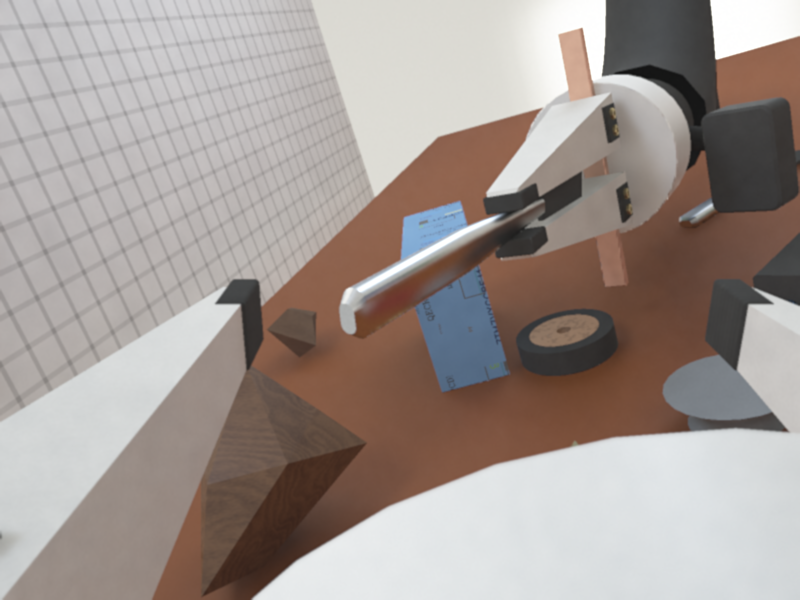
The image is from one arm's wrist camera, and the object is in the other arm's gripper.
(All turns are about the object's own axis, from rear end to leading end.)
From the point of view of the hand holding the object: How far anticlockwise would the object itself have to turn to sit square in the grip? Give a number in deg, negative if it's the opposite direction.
-12
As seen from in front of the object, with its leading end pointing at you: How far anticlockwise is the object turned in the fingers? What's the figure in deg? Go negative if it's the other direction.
-12
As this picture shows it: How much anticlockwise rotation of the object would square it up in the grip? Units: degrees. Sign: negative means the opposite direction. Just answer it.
12
